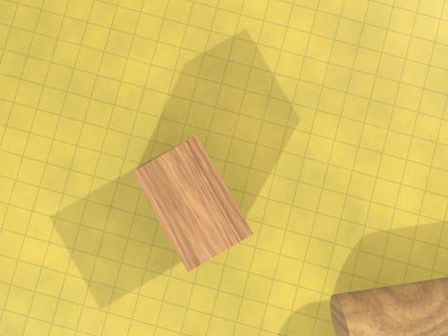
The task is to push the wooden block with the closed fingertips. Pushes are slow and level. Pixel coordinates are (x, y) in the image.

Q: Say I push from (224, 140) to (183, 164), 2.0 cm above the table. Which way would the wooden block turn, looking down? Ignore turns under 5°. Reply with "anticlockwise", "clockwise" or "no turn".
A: anticlockwise
